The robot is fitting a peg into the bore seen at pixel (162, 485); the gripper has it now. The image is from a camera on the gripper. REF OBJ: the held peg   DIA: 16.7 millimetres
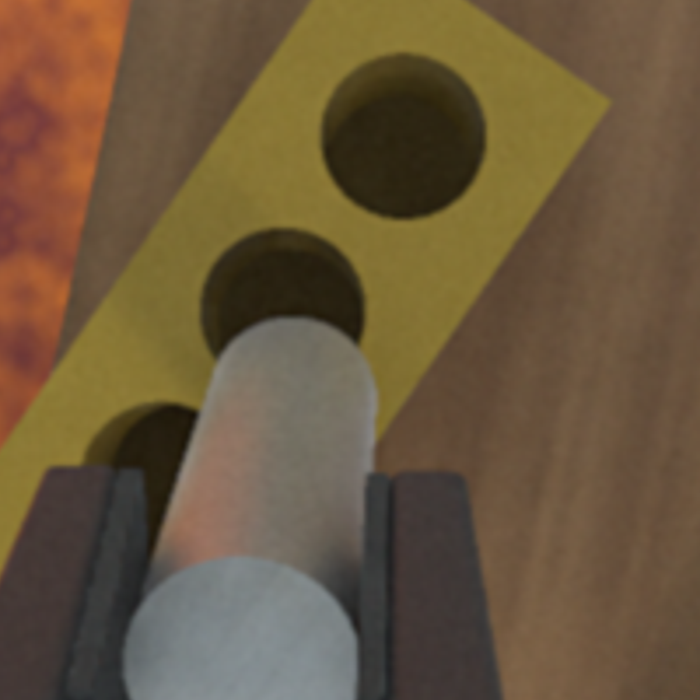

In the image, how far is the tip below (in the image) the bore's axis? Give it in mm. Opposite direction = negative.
-9

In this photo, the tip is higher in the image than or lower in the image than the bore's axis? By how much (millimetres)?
Higher, 9 mm

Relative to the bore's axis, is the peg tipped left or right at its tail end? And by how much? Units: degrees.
Left, 2 deg

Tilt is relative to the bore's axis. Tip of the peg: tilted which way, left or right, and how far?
2° to the right

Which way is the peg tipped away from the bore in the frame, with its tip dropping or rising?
rising
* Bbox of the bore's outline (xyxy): [78, 401, 245, 568]
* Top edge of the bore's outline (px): [162, 401]
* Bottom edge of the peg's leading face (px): [294, 476]
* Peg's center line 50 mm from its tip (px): [256, 589]
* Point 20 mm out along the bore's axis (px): [142, 493]
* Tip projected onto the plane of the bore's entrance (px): [294, 398]
